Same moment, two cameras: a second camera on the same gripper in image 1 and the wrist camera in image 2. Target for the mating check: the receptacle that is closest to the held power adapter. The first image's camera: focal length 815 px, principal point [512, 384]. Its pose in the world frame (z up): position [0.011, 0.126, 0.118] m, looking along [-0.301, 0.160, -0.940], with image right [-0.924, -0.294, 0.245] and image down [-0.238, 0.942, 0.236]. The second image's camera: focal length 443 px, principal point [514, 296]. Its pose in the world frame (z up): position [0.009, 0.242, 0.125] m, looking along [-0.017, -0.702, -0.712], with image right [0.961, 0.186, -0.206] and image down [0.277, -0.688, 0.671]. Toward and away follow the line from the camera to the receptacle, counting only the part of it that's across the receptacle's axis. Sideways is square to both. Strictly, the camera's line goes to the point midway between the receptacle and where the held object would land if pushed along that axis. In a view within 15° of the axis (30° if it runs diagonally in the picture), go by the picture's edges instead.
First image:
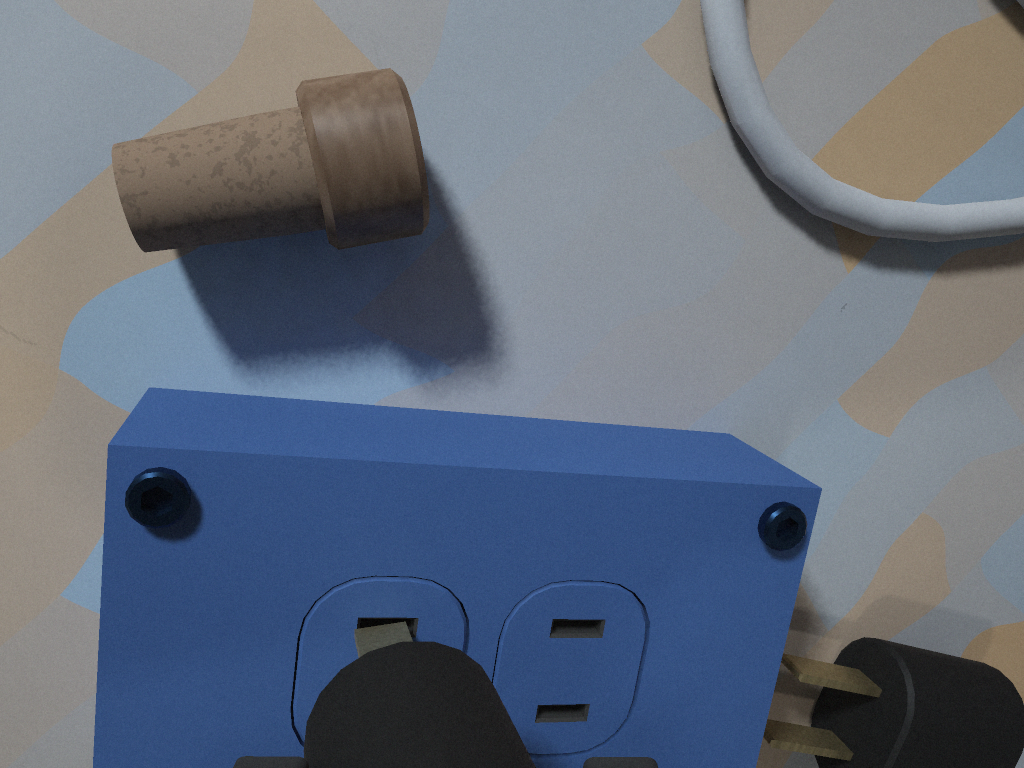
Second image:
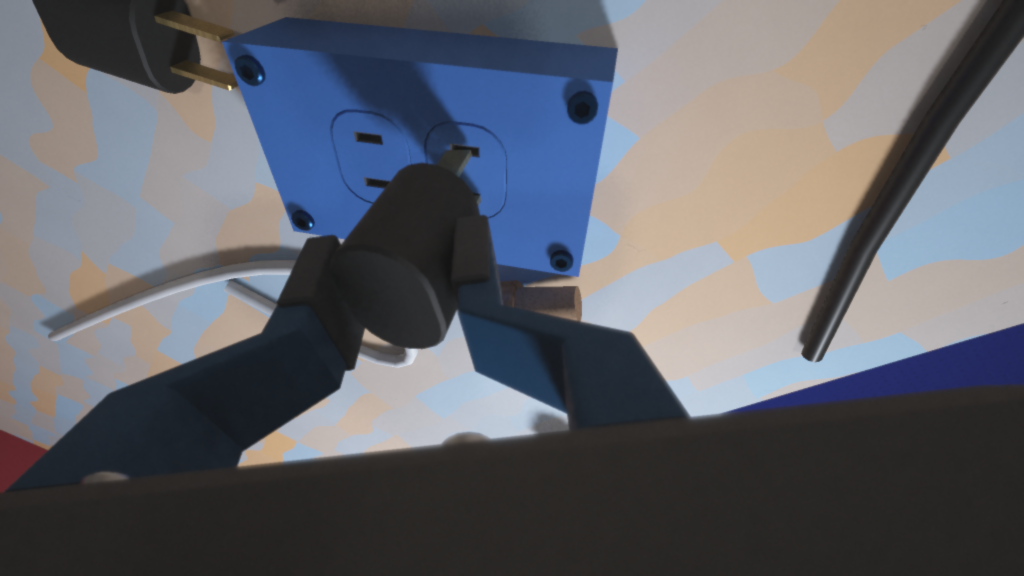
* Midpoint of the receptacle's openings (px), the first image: [381, 673]
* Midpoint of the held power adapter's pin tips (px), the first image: [382, 676]
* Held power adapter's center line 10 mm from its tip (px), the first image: [394, 721]
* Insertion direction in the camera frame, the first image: [-0.25, -0.24, 0.94]
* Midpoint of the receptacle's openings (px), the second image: [465, 174]
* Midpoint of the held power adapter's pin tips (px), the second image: [465, 175]
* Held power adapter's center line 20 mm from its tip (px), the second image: [436, 223]
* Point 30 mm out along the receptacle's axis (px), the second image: [424, 243]
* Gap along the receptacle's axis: 0.7 mm
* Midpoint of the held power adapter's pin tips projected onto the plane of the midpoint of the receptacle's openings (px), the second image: [465, 174]
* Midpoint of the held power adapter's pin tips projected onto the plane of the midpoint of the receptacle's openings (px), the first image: [381, 673]
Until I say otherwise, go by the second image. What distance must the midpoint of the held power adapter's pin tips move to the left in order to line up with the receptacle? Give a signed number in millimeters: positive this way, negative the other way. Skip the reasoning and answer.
-0.1
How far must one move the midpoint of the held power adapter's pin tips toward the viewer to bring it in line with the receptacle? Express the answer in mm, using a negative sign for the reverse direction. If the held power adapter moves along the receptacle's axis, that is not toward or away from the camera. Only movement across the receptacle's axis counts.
0.0
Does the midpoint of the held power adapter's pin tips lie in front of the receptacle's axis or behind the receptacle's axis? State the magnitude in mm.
0.0 mm
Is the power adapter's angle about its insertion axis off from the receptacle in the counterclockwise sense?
Yes.
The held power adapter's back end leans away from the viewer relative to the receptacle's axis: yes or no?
Yes
